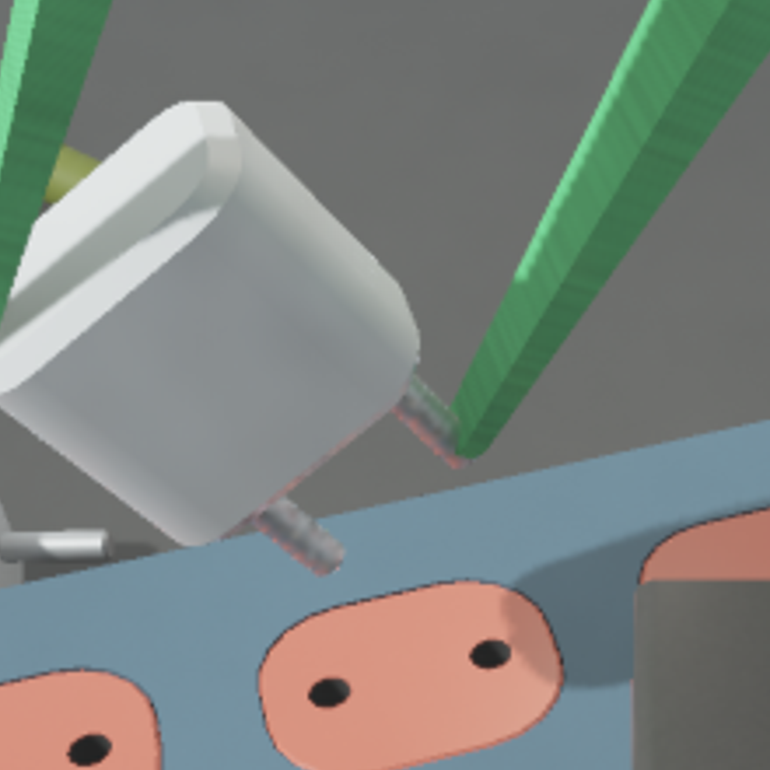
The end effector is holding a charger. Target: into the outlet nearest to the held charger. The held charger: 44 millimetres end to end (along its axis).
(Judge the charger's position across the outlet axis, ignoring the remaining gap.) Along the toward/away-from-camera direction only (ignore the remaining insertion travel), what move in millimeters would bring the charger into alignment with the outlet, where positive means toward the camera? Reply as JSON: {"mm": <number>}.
{"mm": 1}
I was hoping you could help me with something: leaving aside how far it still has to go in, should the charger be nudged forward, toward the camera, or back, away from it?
forward
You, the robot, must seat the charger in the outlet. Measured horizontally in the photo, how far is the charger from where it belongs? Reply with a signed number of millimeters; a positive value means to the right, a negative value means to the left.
+2 mm
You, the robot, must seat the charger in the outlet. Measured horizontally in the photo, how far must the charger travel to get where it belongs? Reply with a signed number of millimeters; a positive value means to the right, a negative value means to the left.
-2 mm
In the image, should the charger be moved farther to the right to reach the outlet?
No
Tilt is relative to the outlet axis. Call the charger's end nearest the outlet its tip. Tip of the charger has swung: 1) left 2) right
2
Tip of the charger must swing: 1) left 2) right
1
